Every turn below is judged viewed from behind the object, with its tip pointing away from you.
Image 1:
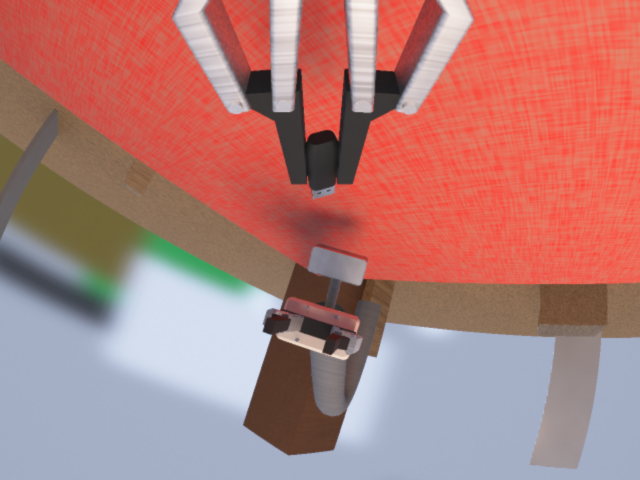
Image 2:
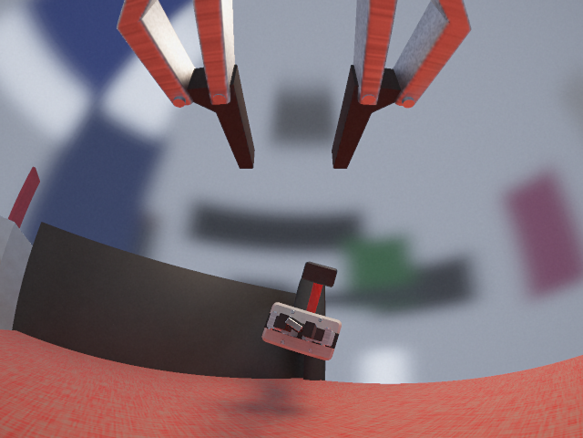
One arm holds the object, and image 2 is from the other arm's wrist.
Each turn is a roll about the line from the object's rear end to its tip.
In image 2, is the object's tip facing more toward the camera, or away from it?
Toward
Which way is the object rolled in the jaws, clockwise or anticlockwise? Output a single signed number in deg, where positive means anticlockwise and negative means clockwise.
17.3
